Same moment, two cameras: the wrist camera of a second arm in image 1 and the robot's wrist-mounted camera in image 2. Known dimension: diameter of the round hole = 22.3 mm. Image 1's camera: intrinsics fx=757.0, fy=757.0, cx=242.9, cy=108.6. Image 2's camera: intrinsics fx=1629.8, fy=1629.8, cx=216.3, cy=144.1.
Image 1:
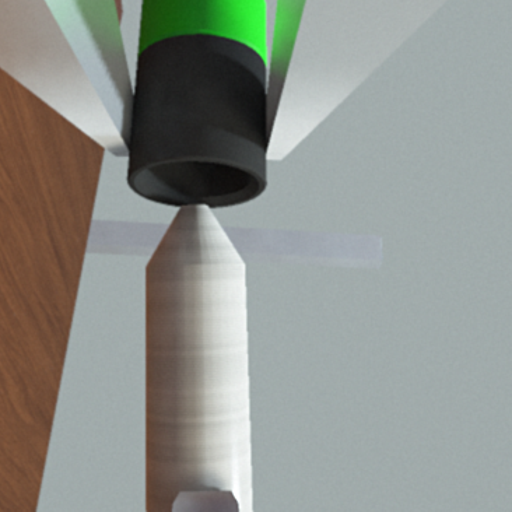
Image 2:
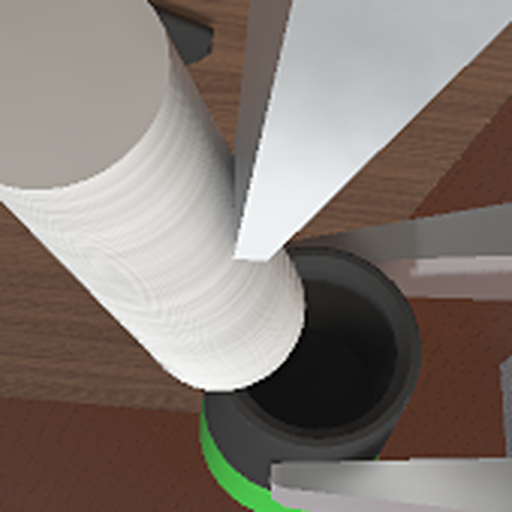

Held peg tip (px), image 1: [194, 206]
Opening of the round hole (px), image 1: [197, 185]
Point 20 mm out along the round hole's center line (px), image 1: [193, 282]
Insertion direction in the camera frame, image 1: [0.01, -0.89, 0.46]
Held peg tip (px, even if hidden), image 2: [242, 334]
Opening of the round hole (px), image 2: [316, 345]
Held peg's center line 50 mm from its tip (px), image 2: [152, 212]
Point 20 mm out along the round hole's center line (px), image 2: [331, 296]
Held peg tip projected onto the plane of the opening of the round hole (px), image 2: [241, 336]
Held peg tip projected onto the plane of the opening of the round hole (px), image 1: [194, 202]
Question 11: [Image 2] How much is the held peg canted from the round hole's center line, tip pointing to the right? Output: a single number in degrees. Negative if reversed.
+13.0
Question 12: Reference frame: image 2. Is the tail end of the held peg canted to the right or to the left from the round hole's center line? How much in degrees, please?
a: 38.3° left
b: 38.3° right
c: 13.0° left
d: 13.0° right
c
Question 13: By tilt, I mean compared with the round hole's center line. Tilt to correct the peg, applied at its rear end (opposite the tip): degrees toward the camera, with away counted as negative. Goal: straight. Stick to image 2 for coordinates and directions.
-6.0°
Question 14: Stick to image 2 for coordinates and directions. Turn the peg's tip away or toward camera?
toward
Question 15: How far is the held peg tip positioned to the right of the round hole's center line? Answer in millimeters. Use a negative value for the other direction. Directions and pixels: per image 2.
-9.9
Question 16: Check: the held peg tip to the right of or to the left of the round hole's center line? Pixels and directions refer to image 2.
Left
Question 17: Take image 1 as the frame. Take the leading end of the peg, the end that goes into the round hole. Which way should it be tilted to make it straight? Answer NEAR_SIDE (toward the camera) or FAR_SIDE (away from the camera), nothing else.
FAR_SIDE
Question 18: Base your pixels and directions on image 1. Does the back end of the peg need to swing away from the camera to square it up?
No
